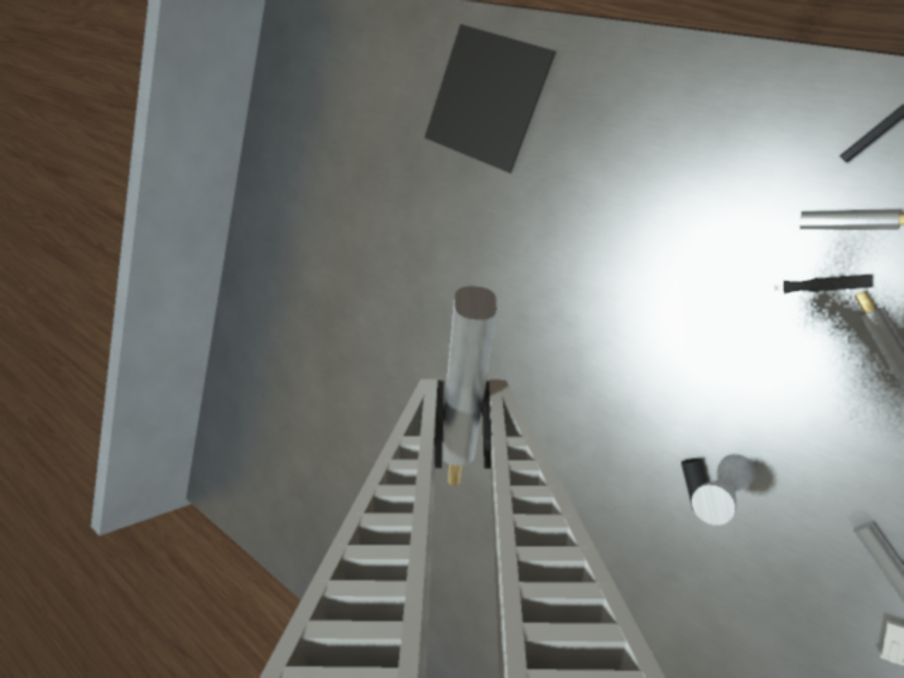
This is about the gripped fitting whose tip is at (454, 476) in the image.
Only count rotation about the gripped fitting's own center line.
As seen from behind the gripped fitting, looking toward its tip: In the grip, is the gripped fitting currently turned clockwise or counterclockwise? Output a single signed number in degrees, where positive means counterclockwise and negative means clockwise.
0
